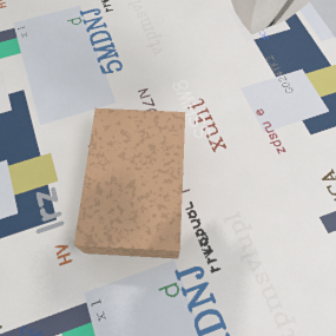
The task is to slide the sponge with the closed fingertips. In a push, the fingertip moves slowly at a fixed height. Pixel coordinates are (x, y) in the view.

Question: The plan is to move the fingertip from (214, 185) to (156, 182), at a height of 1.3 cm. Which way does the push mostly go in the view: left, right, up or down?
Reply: left

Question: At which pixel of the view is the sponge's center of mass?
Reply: (135, 181)

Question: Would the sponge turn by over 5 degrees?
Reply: No.
